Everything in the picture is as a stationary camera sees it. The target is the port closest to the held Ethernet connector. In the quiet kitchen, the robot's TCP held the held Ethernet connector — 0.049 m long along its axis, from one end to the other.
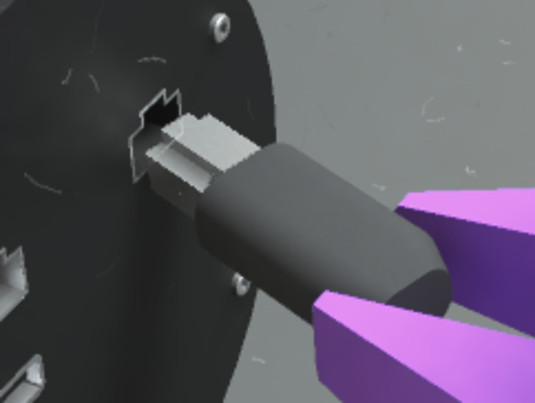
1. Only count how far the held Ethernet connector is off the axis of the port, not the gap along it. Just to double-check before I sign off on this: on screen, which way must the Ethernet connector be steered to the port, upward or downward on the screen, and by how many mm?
Upward, 1.1 mm
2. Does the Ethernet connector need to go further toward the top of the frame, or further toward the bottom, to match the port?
Further toward the top
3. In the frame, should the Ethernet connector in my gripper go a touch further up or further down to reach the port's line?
up
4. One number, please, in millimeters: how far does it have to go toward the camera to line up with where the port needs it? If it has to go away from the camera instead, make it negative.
+2.7 mm
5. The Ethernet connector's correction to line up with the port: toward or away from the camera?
Toward
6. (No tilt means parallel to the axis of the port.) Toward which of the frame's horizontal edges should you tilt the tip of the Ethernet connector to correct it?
Toward the bottom edge
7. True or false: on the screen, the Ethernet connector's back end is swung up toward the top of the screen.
False
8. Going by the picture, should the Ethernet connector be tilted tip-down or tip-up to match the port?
tip-down
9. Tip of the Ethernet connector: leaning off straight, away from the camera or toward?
Away
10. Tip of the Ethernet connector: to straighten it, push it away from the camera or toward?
Toward
